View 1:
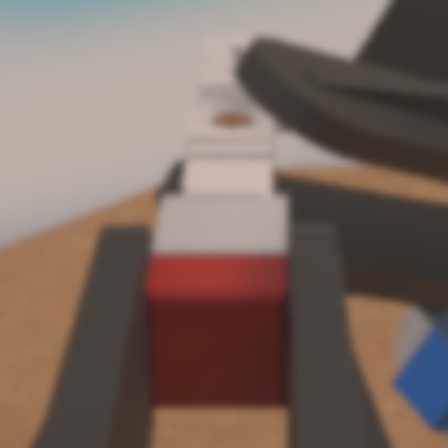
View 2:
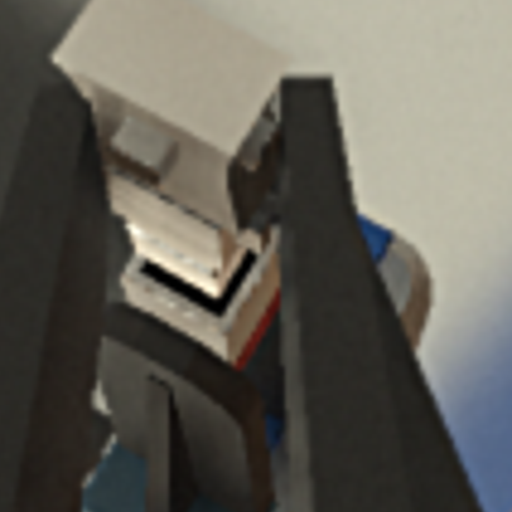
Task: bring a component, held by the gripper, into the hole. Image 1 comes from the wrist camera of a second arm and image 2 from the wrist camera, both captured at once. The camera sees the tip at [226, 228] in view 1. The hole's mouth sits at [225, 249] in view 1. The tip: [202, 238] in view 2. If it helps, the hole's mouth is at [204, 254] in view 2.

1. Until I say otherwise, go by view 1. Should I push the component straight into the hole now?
Yes. It's lined up and straight, so slide it straight in.
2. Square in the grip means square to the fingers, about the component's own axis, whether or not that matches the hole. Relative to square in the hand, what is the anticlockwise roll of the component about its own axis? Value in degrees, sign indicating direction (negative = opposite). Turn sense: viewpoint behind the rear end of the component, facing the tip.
-31.4
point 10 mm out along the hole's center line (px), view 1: [228, 213]
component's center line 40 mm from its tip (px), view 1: [237, 111]
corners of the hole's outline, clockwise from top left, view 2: [189, 194], [268, 238], [220, 317], [140, 271]
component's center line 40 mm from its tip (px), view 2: [178, 95]
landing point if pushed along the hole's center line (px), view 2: [204, 254]
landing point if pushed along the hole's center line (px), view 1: [225, 249]
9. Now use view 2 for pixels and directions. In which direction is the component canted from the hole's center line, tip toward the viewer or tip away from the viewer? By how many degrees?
away, 0.4°
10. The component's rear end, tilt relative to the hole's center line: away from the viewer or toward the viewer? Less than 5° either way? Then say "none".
none
